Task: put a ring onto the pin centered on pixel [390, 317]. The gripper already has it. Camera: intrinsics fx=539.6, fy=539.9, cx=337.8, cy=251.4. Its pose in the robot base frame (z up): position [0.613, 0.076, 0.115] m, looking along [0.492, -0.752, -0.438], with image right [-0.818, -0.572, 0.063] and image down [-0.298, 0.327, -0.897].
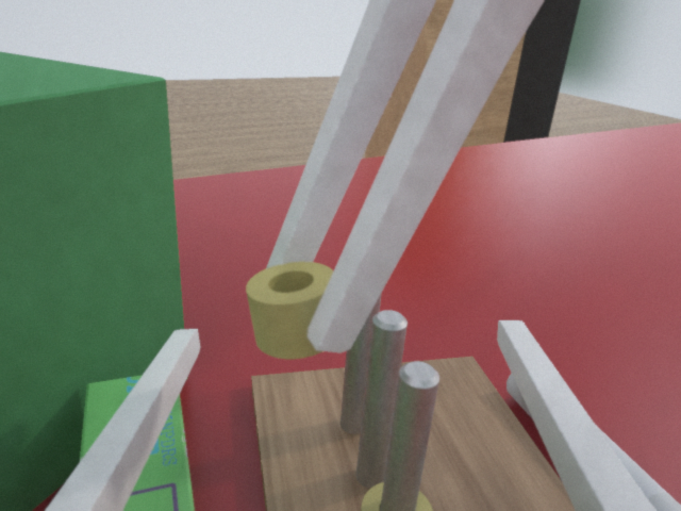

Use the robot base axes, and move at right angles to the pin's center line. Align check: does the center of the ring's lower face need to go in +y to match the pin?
No

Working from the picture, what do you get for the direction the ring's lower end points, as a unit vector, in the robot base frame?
[-0.14, -0.07, -0.99]

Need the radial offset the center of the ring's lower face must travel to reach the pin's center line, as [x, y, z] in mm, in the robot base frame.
[-5.7, -24.4, 0.0]

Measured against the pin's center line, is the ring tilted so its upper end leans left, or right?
Left

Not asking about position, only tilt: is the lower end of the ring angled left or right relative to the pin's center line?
Right

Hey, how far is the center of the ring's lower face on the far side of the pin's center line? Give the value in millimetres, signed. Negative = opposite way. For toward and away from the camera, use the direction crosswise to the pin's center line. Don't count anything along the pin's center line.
-17.9

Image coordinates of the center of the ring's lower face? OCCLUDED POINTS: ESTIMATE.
(299, 334)

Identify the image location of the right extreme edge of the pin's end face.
(403, 318)

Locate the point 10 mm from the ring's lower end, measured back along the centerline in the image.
(291, 285)

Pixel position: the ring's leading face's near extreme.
(292, 360)

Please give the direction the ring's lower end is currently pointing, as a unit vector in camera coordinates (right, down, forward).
[0.10, 0.91, 0.41]

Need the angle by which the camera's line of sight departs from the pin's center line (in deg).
57.7°

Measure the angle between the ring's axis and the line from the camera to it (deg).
57.5°

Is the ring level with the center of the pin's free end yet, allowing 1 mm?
No

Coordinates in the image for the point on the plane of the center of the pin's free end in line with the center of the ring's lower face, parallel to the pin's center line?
(298, 361)

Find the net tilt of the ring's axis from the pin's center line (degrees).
9.3°
